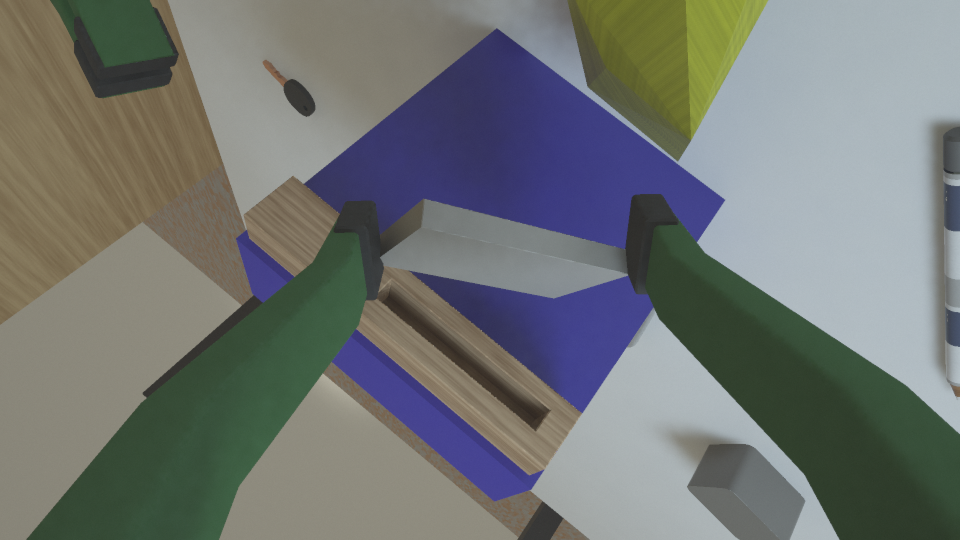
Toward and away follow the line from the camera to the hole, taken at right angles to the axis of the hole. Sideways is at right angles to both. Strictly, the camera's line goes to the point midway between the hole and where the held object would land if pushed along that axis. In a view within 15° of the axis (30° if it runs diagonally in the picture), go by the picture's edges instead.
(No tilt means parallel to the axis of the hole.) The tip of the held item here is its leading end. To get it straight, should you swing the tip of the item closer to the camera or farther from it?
closer

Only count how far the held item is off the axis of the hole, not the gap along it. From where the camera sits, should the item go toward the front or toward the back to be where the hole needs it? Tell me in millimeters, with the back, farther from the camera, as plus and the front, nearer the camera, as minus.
-20.2 mm

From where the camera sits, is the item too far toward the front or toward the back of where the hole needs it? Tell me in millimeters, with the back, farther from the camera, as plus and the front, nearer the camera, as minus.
+20.2 mm

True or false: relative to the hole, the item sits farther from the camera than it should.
True

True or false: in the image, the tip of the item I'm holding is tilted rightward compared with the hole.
False

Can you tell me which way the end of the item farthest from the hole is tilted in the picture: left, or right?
Right

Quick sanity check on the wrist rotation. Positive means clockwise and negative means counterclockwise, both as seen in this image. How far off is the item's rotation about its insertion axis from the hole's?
-38°

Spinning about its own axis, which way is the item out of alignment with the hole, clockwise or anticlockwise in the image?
It's out anticlockwise.

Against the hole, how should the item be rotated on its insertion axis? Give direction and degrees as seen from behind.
Clockwise 38°
